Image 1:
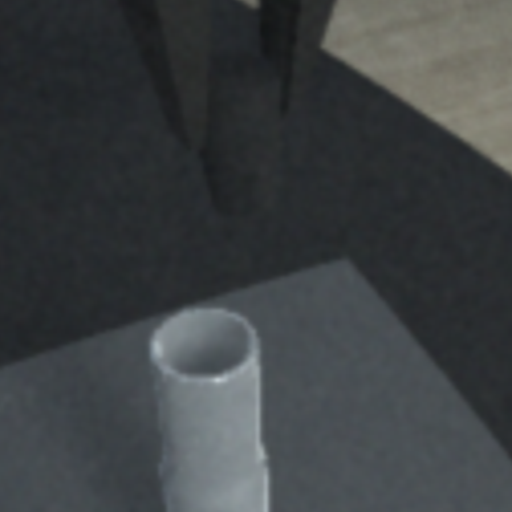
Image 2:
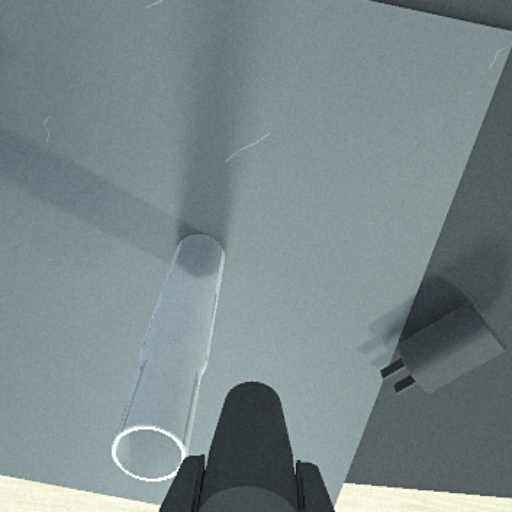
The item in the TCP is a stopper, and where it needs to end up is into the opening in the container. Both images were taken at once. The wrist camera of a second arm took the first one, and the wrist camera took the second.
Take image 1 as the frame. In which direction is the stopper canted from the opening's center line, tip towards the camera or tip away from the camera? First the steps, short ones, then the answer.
If it were straight, the stopper would be seen about 55° from end-on
It's seen about 60° from end-on
Its rear end leans 60 - 55 = 5° away from the camera, so its tip points towards the camera
=> Towards
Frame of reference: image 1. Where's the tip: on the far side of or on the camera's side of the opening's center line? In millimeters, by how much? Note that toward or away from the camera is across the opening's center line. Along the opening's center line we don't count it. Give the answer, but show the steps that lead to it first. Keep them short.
Image 1: tip at (244, 199), opening at (204, 342)
Image 2: tip at (252, 405), opening at (148, 454)
Let g be the gap along the axis, d the offset away from image 1's camera, and s the offset to the right in image 1
s ≈ 11.0 mm
In image 1 it looks 34.1 mm out along the axis: 0.73 g + 0.68 d - 0.02 s = 34.1
In image 2 it looks -16.0 mm out along the axis: 0.79 g - 0.59 d + 0.2 s = -16.0
Solving: g = 8.1 mm, d = 41.7 mm
=> Far side, 41.7 mm
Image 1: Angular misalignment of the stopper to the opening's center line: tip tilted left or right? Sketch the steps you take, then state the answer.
Tip at (244, 199)
30 mm back along its center line: (233, 87)
If it were straight, that would be at (240, 91)
The difference has a component of 6.7 px left
At about 4.49 px/mm, that's 6.7 / 4.49 = 1.5 mm
Its rear end leans asin(1.5 / 30) = 3° that way, so its tip points right
=> Right
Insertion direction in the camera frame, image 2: [0.05, -0.33, 0.94]
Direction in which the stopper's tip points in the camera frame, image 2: [0.05, -0.25, 0.97]
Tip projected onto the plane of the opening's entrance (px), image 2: (253, 383)
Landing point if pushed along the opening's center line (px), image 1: (245, 225)
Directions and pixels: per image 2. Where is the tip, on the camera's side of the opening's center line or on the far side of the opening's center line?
Camera's side
